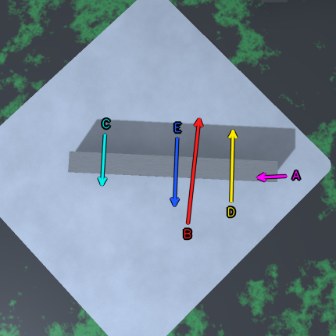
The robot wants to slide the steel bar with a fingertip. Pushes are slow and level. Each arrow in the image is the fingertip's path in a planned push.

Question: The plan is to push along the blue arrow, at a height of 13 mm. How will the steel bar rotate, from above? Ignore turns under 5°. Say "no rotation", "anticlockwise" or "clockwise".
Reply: clockwise
